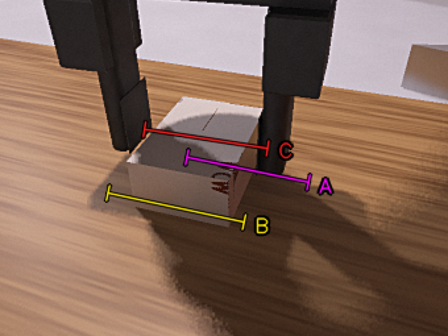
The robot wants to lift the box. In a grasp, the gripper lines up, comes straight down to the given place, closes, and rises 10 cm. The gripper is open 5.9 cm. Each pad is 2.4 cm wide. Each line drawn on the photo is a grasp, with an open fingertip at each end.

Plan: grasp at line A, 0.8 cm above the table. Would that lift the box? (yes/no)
no
